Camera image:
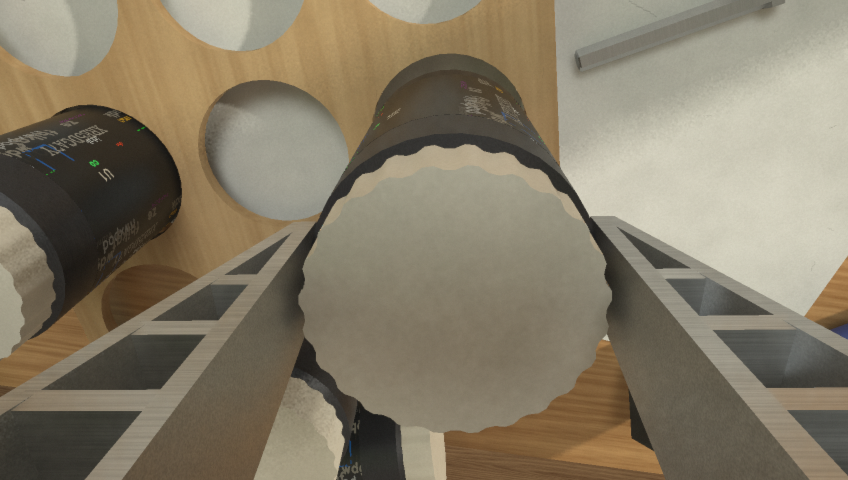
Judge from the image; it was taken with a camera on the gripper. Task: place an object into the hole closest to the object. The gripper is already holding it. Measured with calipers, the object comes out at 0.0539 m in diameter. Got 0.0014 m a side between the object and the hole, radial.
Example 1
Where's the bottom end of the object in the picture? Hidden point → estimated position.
(450, 153)
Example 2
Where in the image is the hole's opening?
(449, 135)
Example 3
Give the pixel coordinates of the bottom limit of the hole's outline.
(447, 207)
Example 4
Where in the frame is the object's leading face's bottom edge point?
(448, 222)
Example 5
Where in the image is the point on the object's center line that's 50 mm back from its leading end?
(451, 206)
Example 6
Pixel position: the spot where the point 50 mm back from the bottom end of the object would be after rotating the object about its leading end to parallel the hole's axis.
(451, 210)
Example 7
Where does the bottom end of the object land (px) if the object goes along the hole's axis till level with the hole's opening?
(450, 138)
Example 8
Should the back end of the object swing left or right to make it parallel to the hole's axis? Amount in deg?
0 deg
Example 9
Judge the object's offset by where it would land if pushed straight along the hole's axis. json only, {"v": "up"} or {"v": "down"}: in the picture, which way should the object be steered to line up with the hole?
{"v": "up"}
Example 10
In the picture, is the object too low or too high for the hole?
It's too low in the picture.
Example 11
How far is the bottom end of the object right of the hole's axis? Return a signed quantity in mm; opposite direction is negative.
0
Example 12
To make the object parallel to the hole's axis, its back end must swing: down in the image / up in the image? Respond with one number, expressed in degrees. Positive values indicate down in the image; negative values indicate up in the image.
1
